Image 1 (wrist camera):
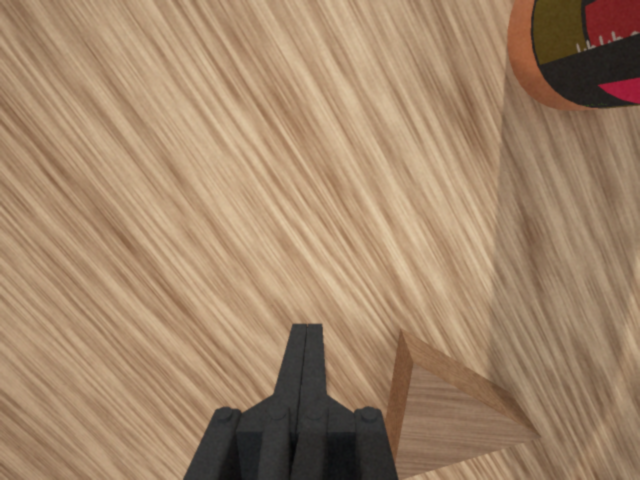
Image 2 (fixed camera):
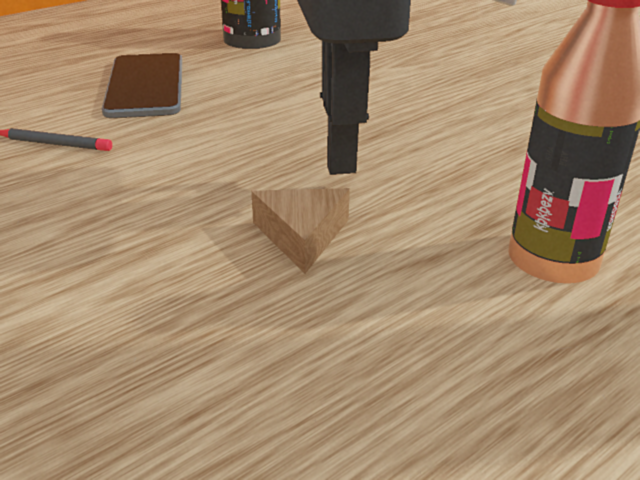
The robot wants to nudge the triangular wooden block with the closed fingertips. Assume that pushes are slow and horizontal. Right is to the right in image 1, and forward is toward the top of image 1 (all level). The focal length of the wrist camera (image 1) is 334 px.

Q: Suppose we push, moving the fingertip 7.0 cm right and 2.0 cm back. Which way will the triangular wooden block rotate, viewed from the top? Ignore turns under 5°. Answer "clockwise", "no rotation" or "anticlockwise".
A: clockwise

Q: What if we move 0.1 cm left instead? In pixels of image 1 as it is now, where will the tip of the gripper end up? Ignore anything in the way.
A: (304, 343)
